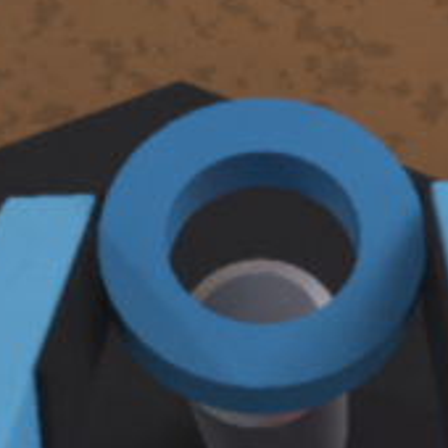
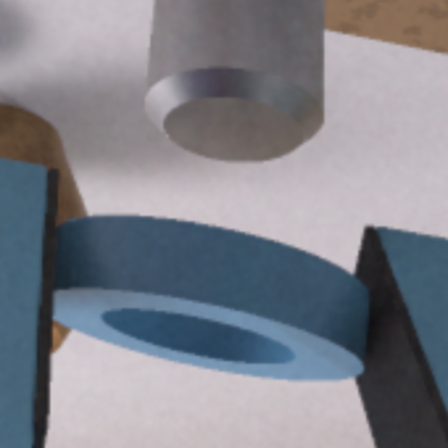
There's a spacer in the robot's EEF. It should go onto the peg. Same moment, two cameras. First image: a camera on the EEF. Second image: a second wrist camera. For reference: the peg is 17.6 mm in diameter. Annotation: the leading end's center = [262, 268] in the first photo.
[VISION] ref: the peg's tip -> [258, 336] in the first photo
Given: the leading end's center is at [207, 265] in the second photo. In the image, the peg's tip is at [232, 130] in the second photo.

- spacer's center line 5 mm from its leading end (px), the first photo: [263, 243]
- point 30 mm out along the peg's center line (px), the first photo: [239, 242]
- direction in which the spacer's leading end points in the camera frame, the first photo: [-0.04, 0.53, 0.85]
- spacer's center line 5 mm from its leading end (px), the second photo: [199, 320]
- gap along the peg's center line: 12.5 mm
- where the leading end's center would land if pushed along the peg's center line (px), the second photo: [214, 143]
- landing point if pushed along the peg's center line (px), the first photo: [268, 305]
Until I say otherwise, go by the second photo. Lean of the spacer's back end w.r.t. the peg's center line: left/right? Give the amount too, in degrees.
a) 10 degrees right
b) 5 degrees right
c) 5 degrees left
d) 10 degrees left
c
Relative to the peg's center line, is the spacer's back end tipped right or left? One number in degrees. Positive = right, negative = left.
-5
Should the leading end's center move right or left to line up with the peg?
right
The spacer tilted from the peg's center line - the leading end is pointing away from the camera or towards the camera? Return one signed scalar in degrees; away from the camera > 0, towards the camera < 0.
-9
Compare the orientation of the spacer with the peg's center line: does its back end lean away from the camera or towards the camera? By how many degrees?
away, 9 degrees
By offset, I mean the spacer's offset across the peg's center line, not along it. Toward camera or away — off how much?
2.9 mm away from the camera.
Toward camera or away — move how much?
2.9 mm toward the camera.
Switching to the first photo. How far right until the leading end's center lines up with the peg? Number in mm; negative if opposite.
-1.6
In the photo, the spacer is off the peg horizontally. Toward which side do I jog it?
The left side
